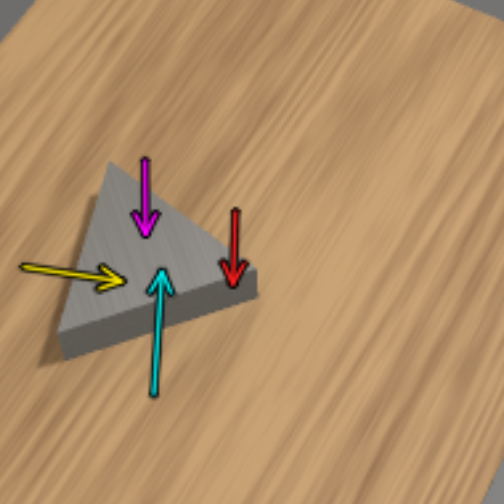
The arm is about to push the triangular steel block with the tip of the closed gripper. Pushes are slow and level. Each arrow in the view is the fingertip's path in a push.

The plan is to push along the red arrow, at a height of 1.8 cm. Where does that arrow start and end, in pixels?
From [235, 211] to [232, 284]

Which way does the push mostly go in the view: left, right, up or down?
down

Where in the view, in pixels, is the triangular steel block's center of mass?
[143, 266]

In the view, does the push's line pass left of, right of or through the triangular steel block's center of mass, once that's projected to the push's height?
Right of it

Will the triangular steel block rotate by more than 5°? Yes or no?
Yes
